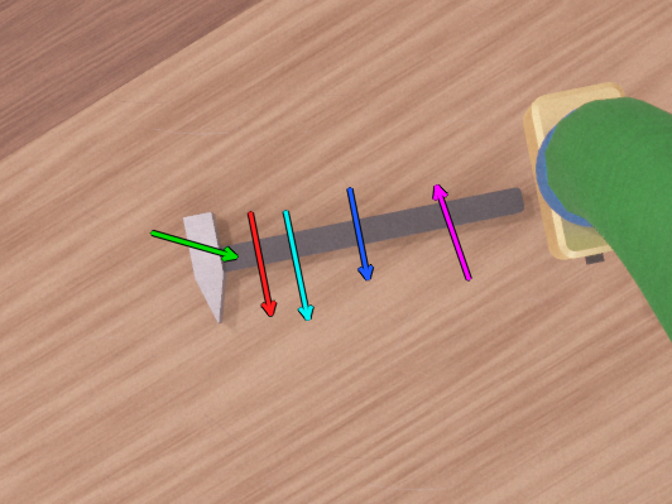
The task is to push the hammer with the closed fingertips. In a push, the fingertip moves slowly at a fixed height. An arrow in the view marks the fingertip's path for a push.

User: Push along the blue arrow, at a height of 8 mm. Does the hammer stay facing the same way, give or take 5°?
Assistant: No
